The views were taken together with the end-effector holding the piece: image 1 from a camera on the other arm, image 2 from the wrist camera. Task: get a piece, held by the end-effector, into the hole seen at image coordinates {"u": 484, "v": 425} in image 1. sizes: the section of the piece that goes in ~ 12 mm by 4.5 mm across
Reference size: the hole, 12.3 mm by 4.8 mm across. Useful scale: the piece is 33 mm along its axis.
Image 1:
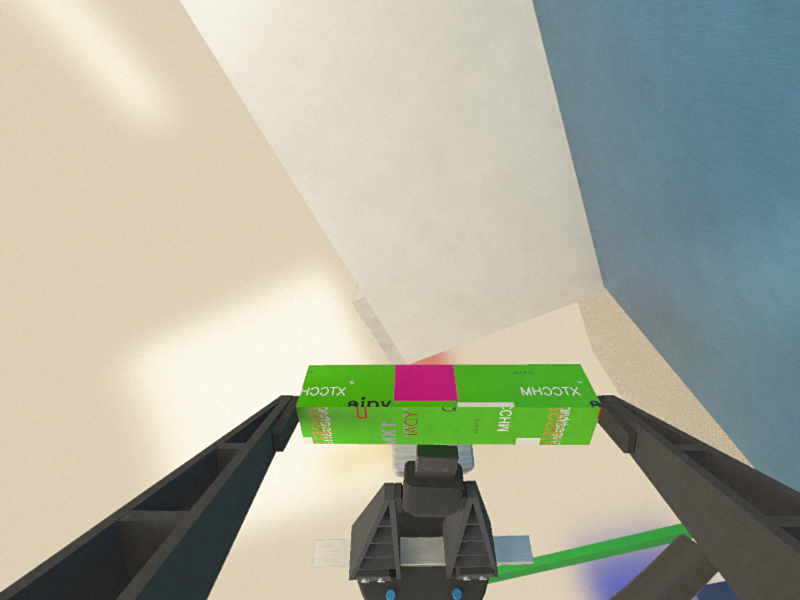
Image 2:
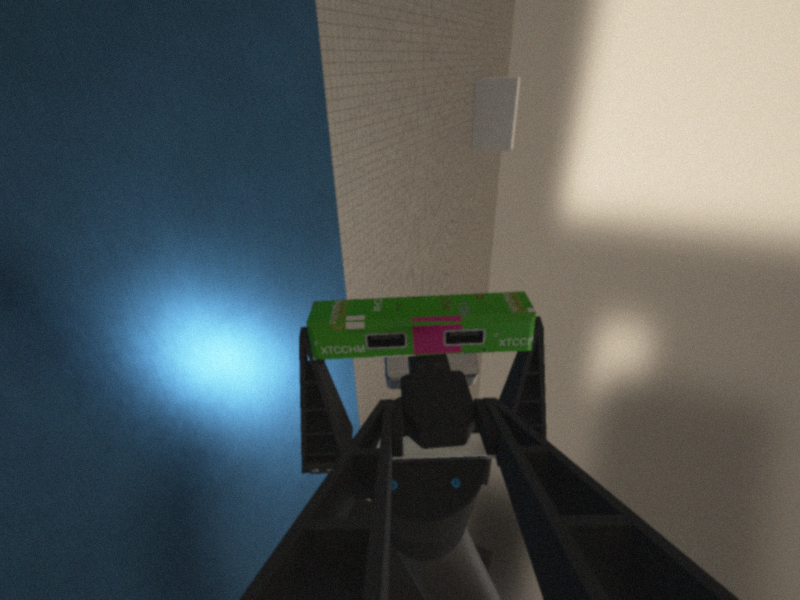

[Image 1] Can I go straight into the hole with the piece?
No. Tilt the piece's rear end 4 degrees to the right and 2 degrees nearer to the camera, pivoting on its tip. Move the piece 12.4 mm to the right and 3.9 mm further from the camera. Then push it straight in.
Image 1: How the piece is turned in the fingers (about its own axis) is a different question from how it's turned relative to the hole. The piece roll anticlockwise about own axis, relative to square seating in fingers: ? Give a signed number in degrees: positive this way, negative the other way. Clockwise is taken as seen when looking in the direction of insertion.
2
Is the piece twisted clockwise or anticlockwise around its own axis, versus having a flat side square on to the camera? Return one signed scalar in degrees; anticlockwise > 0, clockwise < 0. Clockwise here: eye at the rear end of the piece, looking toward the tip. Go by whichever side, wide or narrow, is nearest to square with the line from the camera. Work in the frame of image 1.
-11
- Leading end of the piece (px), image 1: (437, 450)
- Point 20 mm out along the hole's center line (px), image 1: (478, 468)
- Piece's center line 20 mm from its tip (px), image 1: (431, 488)
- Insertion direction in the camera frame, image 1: [-0.02, -0.84, -0.55]
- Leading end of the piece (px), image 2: (427, 360)
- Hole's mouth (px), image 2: (386, 340)
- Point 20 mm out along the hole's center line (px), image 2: (384, 381)
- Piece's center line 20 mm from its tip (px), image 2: (436, 403)
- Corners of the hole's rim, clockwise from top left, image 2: (366, 335), (404, 333), (405, 345), (368, 347)
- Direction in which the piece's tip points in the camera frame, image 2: [-0.06, -0.44, 0.90]
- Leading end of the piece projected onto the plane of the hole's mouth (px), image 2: (425, 343)
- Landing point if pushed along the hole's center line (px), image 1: (438, 429)
